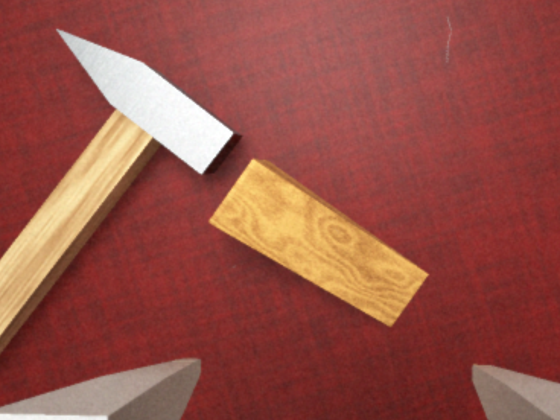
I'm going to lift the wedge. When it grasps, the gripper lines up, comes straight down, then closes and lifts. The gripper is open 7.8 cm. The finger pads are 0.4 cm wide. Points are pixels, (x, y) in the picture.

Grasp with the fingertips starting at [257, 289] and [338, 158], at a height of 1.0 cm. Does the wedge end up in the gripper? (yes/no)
yes
